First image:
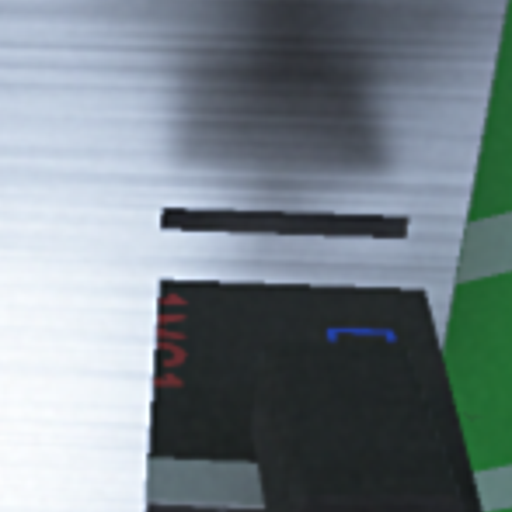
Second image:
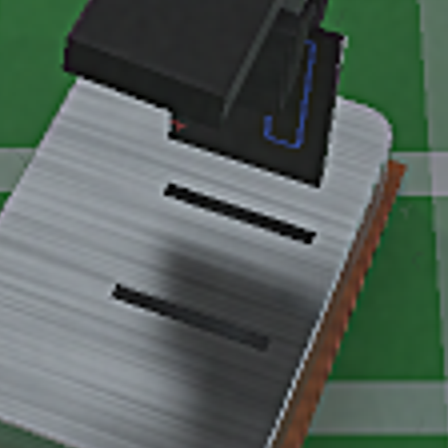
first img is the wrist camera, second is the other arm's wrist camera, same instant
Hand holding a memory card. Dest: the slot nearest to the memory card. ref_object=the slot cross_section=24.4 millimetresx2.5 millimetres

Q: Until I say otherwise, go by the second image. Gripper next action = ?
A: It's lined up and straight, so slide it straight in.
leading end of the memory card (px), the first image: (290, 292)
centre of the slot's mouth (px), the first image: (283, 223)
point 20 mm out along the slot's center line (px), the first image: (293, 330)
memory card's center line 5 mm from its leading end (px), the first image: (292, 321)
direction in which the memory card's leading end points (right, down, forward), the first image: [0.08, -0.58, 0.81]
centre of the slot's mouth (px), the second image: (238, 213)
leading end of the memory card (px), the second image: (245, 158)
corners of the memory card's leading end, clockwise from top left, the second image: (173, 129), (323, 179), (318, 189), (168, 139)
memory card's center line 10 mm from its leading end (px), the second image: (250, 116)
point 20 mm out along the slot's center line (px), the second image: (248, 131)
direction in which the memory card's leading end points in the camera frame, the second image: [-0.08, 0.71, 0.70]
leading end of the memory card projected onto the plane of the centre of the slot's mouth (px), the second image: (238, 213)
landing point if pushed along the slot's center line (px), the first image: (283, 223)
